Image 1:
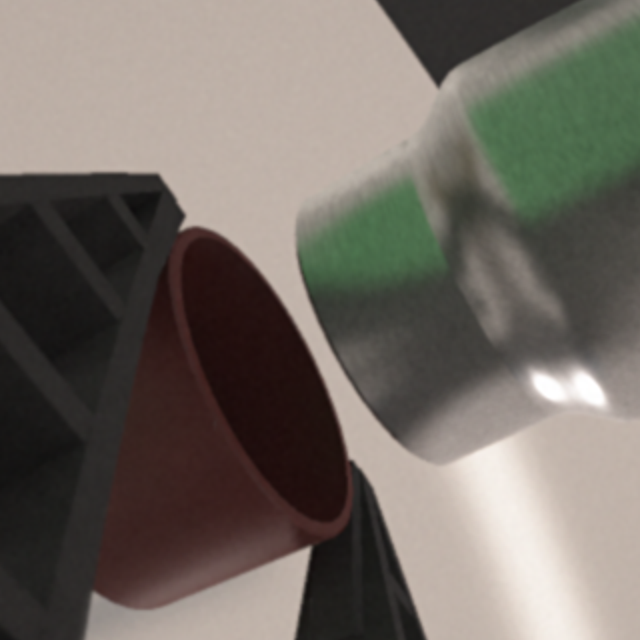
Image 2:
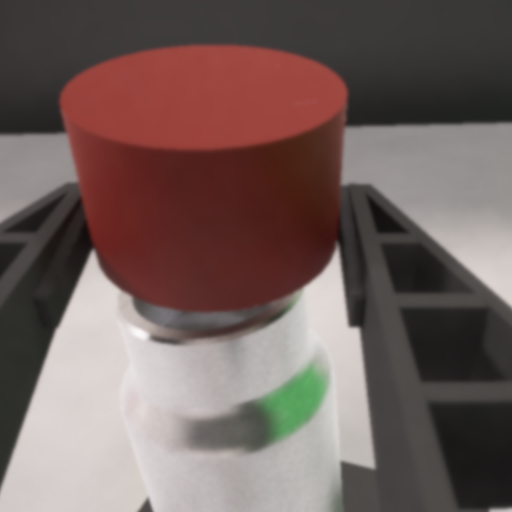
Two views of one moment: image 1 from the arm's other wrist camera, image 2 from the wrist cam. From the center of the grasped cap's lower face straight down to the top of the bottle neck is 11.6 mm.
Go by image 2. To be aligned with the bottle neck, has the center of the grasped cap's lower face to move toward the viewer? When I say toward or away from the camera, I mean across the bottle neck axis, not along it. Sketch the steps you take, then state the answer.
Image 2: leading end at (218, 236), bottle neck at (210, 283)
Image 1: leading end at (272, 376), bottle neck at (380, 330)
Let g be the gap along the axis, d the offset away from image 2's camera, and s the offset to the right in image 2
s ≈ 2.7 mm
In image 2 it looks 7.0 mm out along the axis: 0.85 g + 0.52 d - 0.01 s = 7.0
In image 1 it looks 12.9 mm out along the axis: 0.95 g - 0.3 d + 0.08 s = 12.9
Solving: g = 11.6 mm, d = -5.5 mm
=> no
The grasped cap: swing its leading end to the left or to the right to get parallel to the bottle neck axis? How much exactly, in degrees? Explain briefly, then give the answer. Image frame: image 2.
Leading end at (218, 236)
20 mm back along its center line: (209, 115)
If it were straight, that would be at (197, 111)
The difference has a component of 10.6 px to the right
At about 7.21 px/mm, that's 10.6 / 7.21 = 1.5 mm
Its back end leans asin(1.5 / 20) = 4° that way, so its leading end points to the left
=> right, 4 degrees
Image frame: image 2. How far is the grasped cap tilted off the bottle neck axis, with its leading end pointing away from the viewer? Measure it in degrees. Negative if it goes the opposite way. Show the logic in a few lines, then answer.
Leading end at (218, 236)
20 mm back along its center line: (209, 115)
If it were straight, that would be at (197, 111)
The difference has a component of 4.5 px toward the viewer
At about 2.11 px/mm, that's 4.5 / 2.11 = 2.1 mm
Its back end leans asin(2.1 / 20) = 6° that way, so its leading end points away from the viewer
=> 6
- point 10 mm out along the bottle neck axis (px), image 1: (307, 369)
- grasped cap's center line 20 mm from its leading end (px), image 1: (129, 448)
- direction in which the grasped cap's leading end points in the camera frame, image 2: [-0.02, 0.79, 0.62]
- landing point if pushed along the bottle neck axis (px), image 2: (229, 297)
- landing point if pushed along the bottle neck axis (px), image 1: (359, 328)
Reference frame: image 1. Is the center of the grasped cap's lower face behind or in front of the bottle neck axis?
in front
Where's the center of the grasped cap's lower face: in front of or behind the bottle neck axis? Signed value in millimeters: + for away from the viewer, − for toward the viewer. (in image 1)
-6.0
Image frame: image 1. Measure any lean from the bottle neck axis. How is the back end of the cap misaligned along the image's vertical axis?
Tilted up
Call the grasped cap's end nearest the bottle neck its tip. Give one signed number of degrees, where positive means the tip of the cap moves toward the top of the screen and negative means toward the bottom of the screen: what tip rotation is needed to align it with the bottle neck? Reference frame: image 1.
3
